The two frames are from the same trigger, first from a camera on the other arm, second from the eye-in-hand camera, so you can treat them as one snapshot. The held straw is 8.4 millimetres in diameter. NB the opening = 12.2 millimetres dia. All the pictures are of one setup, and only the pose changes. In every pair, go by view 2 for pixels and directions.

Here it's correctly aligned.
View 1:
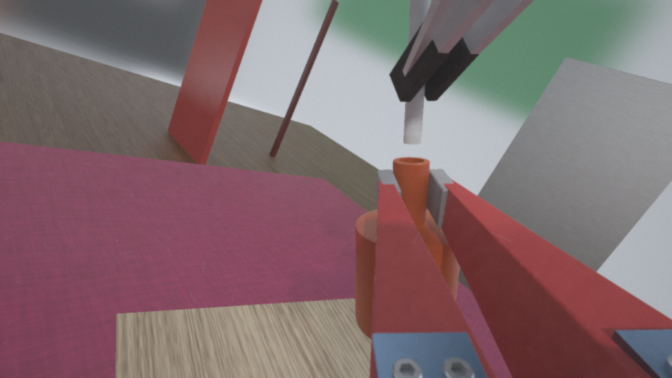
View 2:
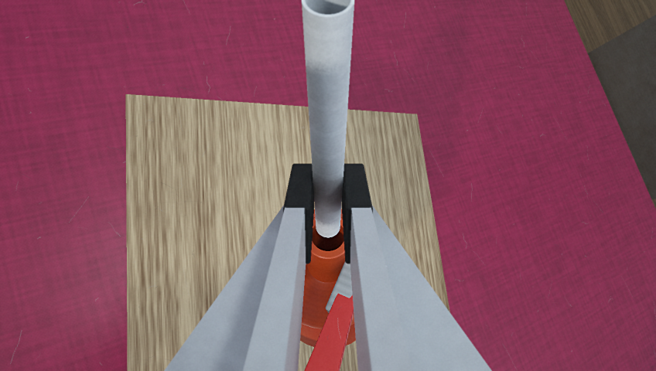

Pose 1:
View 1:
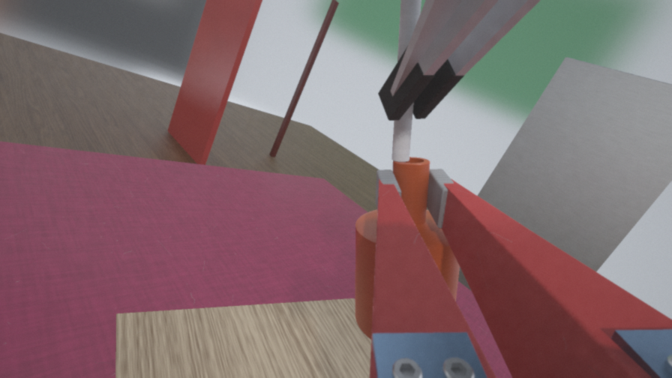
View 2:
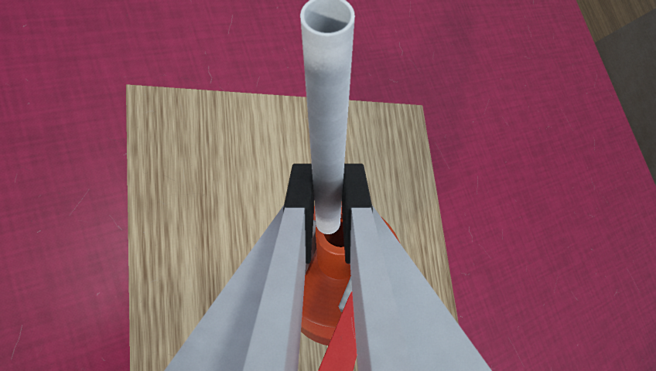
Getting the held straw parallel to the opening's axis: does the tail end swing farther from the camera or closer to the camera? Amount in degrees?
Farther, 2°
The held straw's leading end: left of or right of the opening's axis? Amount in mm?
Left, 5 mm
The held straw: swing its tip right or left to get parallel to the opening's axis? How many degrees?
0°
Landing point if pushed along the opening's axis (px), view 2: (328, 222)

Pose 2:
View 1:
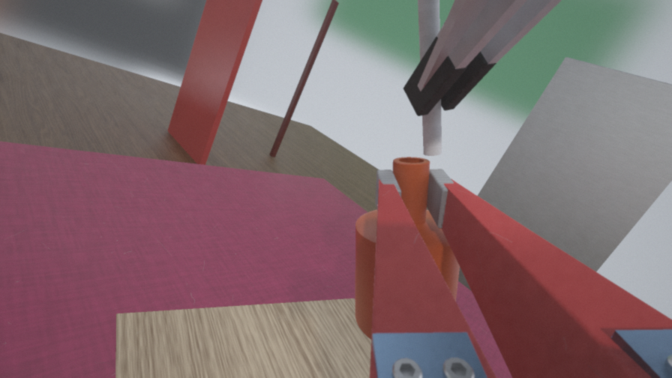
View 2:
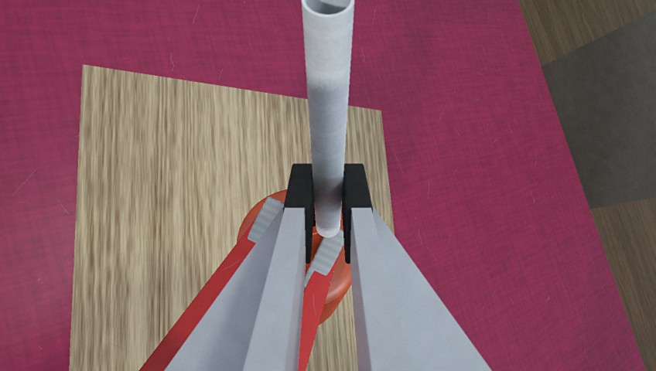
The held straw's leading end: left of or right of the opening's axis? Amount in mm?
Right, 8 mm
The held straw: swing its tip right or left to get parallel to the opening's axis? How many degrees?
Left, 7°
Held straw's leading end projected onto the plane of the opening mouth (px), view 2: (326, 230)

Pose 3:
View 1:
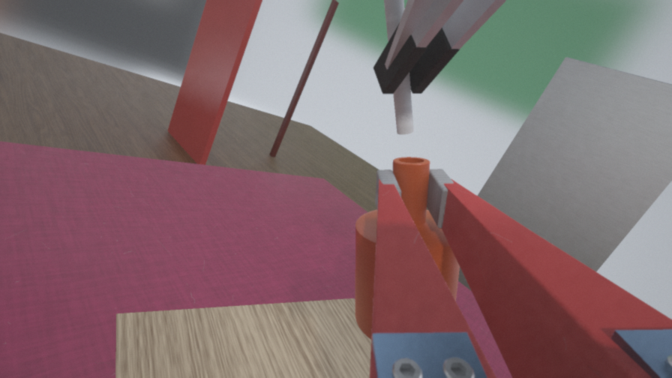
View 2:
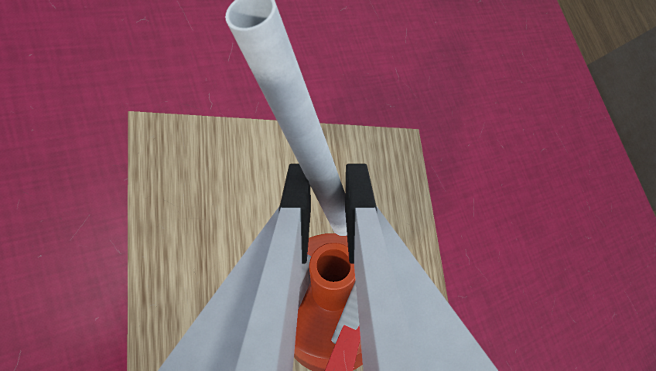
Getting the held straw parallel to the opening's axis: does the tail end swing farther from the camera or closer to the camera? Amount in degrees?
Farther, 3°
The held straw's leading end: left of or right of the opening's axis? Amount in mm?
Right, 3 mm
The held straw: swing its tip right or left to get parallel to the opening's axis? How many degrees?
Left, 11°
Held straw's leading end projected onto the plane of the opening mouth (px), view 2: (342, 237)

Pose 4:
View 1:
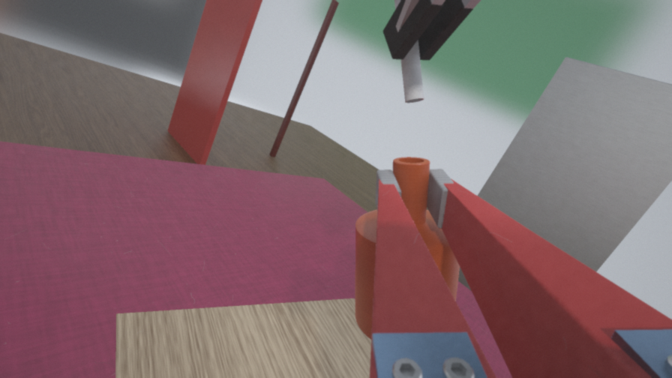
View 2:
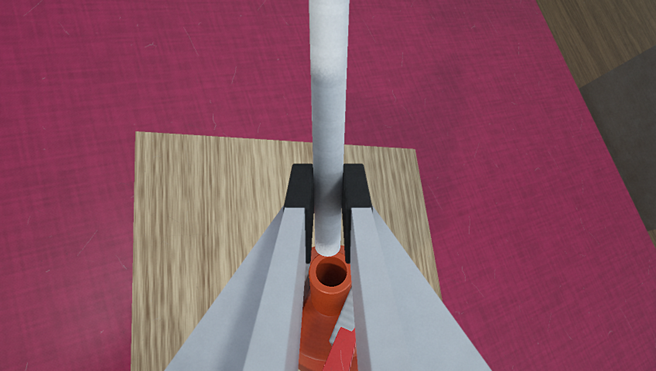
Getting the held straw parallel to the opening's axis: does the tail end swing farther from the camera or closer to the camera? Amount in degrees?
Closer, 15°
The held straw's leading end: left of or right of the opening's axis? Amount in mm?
Left, 1 mm
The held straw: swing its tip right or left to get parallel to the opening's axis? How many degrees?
0°
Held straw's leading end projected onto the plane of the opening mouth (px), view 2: (327, 276)
